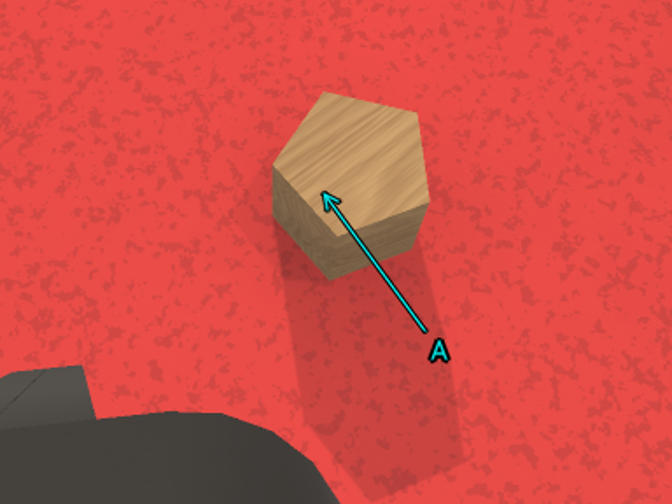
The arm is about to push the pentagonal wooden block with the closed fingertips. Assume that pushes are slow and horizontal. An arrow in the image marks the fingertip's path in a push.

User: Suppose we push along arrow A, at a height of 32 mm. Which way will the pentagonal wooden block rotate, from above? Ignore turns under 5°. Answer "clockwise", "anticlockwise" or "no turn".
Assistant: clockwise
